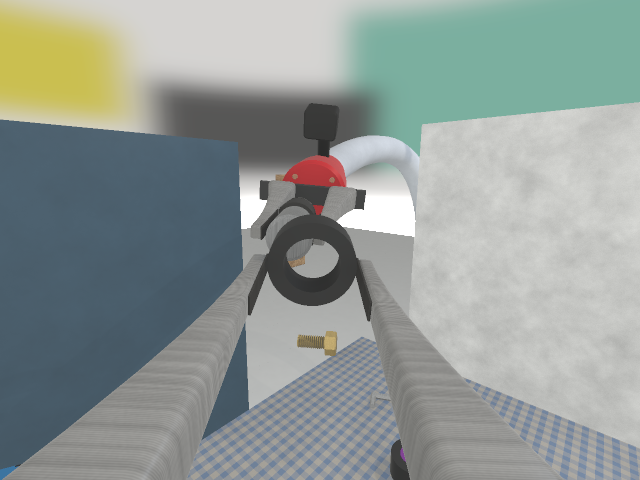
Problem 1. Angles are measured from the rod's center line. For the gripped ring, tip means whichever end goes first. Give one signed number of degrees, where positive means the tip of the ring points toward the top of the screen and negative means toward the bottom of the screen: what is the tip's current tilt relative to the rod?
8

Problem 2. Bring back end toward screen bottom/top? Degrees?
Toward screen top, 8°

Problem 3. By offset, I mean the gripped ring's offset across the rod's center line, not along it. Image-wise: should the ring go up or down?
Up

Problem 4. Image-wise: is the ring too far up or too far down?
Too far down

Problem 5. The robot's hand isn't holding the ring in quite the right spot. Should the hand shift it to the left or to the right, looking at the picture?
It should shift it to the left.

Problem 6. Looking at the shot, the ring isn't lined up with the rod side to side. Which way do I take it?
Left

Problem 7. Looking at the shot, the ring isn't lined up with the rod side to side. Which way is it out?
Right
